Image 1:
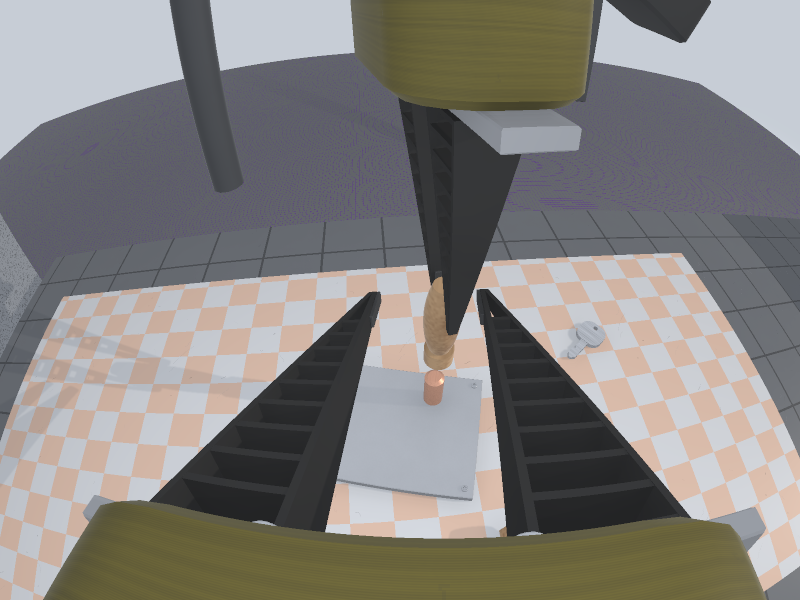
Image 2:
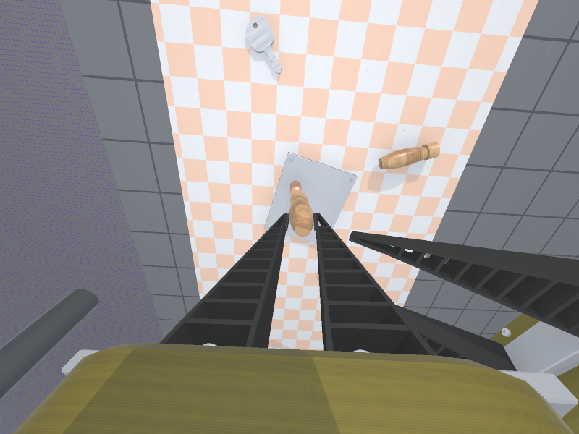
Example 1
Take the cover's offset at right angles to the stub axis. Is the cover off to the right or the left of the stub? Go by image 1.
It's off to the right.
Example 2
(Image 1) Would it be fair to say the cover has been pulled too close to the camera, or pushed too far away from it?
pulled
